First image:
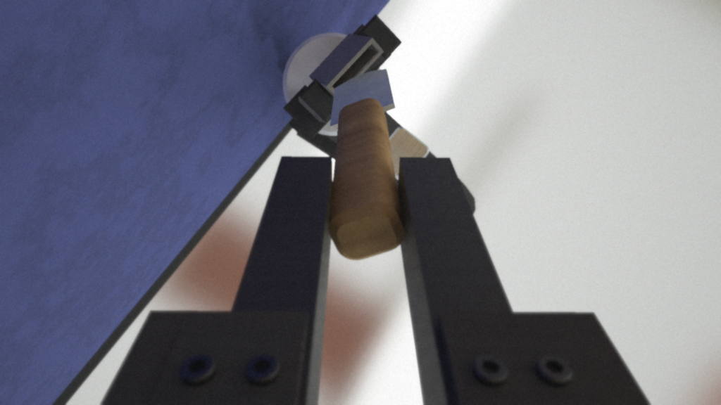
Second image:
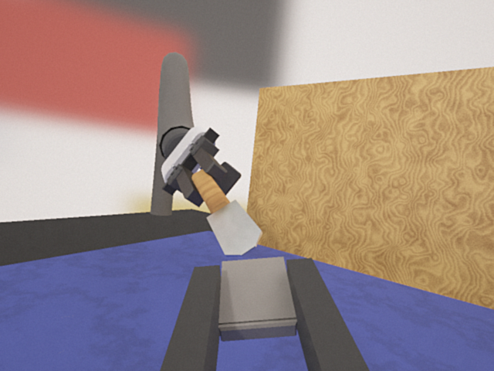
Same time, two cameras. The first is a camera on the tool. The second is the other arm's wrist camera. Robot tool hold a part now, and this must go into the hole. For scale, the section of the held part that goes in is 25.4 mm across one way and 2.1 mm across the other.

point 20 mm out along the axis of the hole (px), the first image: [369, 73]
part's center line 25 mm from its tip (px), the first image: [361, 91]
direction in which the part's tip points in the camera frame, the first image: [-0.01, -0.50, 0.87]
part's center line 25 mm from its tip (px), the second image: [235, 230]
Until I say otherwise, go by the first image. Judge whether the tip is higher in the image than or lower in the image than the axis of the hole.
lower
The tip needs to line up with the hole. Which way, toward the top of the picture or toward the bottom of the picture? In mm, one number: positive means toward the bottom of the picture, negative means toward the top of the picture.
-2
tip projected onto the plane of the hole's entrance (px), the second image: [249, 264]
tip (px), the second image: [248, 250]
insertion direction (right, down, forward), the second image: [0.04, 0.49, -0.87]
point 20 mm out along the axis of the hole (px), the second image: [251, 240]
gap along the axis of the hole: 10 mm
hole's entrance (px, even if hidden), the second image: [253, 265]
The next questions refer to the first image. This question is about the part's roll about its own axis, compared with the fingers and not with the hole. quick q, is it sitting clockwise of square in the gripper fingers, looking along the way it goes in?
no
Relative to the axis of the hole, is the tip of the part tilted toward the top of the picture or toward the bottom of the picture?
up
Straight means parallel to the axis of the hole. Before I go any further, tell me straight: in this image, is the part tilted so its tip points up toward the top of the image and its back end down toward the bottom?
Yes
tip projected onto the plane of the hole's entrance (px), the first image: [354, 73]
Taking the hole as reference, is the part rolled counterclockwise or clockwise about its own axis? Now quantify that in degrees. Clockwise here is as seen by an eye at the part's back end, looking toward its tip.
21.0 degrees clockwise
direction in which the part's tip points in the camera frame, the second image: [0.34, 0.33, -0.88]
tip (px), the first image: [361, 75]
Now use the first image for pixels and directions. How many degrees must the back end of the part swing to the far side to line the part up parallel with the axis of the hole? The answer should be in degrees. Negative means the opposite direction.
+14.6
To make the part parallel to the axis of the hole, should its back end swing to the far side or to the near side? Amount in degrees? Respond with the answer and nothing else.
14.6 degrees to the far side
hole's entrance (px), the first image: [355, 68]
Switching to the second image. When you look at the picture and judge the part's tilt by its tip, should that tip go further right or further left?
The tip should go further left.
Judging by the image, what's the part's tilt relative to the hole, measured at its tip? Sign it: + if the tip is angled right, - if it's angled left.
18.5°
